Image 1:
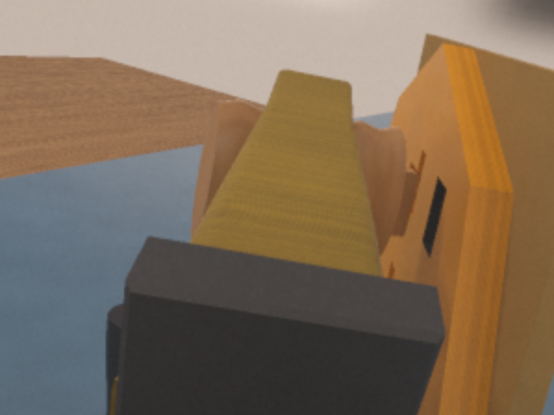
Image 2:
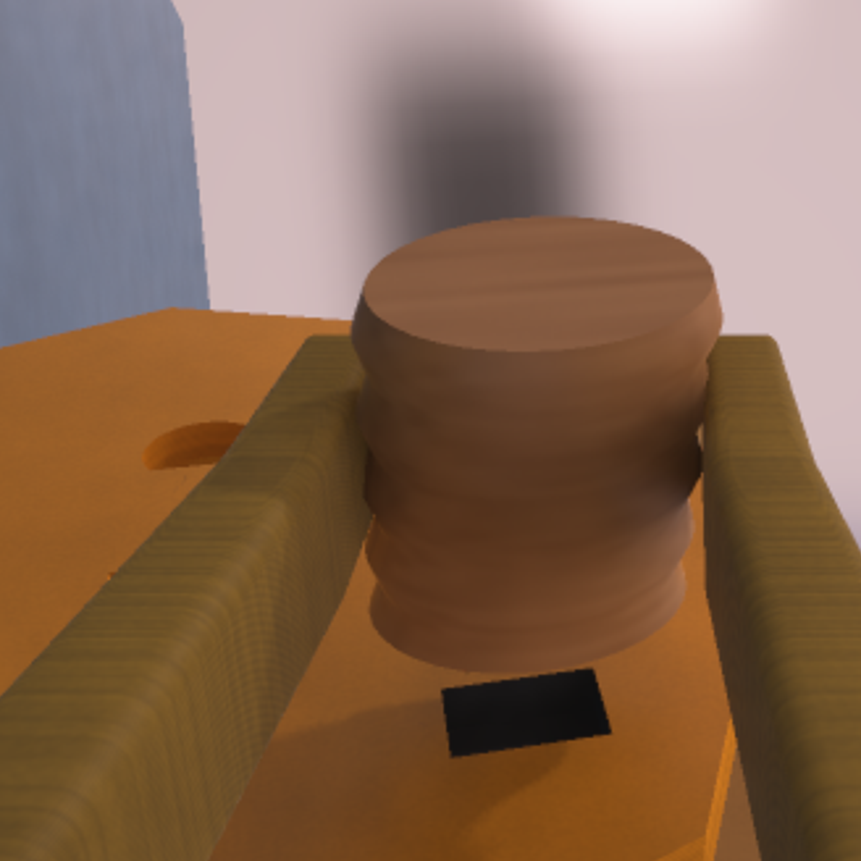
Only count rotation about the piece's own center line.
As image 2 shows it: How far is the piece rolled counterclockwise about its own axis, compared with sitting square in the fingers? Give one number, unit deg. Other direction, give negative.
13
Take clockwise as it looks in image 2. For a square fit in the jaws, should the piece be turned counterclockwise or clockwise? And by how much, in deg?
clockwise, 13°
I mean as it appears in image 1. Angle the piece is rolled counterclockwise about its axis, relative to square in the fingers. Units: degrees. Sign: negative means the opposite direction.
13
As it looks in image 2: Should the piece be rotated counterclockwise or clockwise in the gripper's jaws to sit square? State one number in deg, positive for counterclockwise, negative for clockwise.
-13
